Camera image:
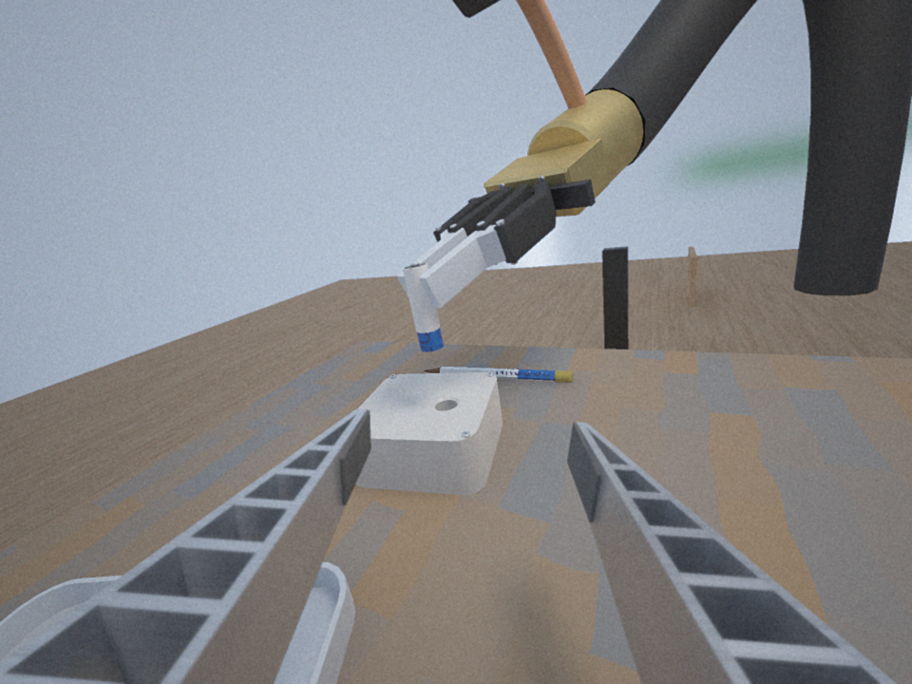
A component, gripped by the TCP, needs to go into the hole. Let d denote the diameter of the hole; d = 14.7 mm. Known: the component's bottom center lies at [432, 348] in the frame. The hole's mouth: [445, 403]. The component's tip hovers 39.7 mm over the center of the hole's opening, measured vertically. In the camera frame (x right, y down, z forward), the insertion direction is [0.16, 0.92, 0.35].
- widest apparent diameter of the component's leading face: 24 px
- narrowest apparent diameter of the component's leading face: 8 px
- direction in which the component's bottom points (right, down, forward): [0.18, 0.93, 0.32]
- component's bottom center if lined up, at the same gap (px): [434, 346]
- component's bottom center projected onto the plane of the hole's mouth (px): [443, 405]
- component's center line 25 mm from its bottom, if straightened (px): [424, 308]
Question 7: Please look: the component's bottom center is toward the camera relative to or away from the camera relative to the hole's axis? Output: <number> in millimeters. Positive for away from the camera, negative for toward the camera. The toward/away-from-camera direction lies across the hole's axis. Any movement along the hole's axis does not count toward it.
-1.2
